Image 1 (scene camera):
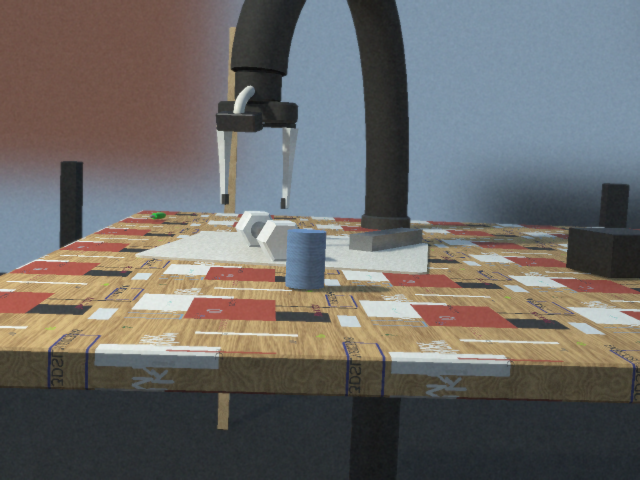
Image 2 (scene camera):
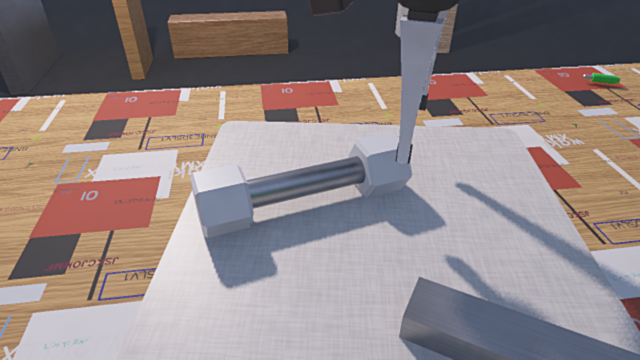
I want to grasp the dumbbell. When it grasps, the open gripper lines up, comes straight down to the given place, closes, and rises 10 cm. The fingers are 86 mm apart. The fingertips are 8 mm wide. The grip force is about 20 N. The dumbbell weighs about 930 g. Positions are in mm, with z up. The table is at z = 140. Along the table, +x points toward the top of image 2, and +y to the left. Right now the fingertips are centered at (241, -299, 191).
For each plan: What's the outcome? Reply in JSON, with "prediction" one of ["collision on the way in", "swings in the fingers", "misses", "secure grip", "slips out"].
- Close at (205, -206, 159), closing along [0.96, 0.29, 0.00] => {"prediction": "secure grip"}
